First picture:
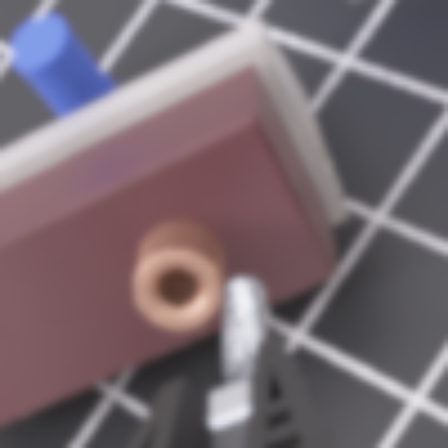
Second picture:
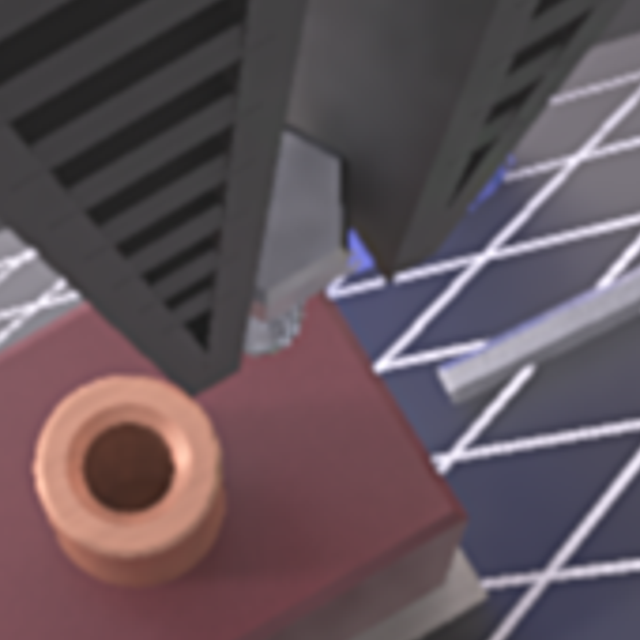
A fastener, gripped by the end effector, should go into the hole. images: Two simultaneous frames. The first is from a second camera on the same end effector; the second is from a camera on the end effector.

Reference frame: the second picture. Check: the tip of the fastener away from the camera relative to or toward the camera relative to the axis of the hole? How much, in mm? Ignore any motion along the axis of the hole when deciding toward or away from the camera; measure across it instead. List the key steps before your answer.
The second picture: tip at (259, 313), hole at (128, 464)
The first picture: tip at (244, 295), hole at (178, 292)
Let g be the gap along the axis, d the offset away from the second picture's camera, and s the offset to the right in the second picture
s ≈ 10.5 mm
In the second picture it looks 7.8 mm out along the axis: 0.25 g + 0.96 d - 0.11 s = 7.8
In the first picture it looks -0.5 mm out along the axis: 0.46 g - 0.88 d - 0.15 s = -0.5
Solving: g = 13.5 mm, d = 5.8 mm
Answer: away, 5.8 mm
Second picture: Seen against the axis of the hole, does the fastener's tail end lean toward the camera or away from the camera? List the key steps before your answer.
If it were straight, the fastener would be seen about 18° from end-on
It's seen about 10° from end-on
Its tail end leans 18 - 10 = 8° toward the camera, so its tip points away from the camera
Answer: toward
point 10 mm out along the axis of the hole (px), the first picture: (175, 322)
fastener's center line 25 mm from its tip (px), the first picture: (246, 407)
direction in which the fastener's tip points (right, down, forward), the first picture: [-0.01, -0.63, 0.77]
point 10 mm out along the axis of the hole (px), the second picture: (119, 428)
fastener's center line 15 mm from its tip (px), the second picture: (261, 268)
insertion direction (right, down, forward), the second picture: [0.04, 0.11, 0.99]
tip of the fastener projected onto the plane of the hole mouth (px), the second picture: (260, 370)
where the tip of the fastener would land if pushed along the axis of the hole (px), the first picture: (244, 254)
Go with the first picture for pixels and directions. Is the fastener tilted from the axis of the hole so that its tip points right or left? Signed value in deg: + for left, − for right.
1
